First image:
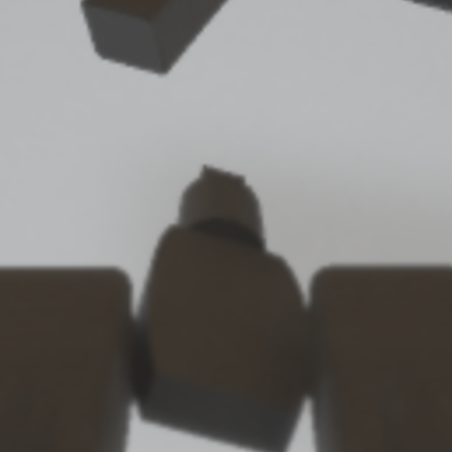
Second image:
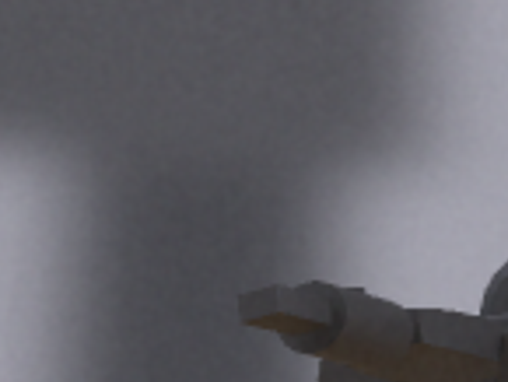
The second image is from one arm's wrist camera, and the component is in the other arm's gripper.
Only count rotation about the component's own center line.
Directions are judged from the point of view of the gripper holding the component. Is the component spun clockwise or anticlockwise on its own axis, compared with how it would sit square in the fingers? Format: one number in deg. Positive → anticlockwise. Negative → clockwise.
-18

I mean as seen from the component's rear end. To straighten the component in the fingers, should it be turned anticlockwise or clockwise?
Anticlockwise

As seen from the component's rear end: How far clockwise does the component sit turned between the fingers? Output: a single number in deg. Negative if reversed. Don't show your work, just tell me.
18
